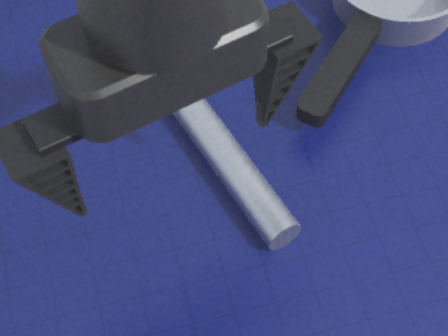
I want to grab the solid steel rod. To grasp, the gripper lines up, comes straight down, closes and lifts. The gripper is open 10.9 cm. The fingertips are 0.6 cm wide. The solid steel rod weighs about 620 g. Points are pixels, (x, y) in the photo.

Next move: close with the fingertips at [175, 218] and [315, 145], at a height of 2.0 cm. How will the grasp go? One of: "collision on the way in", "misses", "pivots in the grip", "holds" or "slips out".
slips out
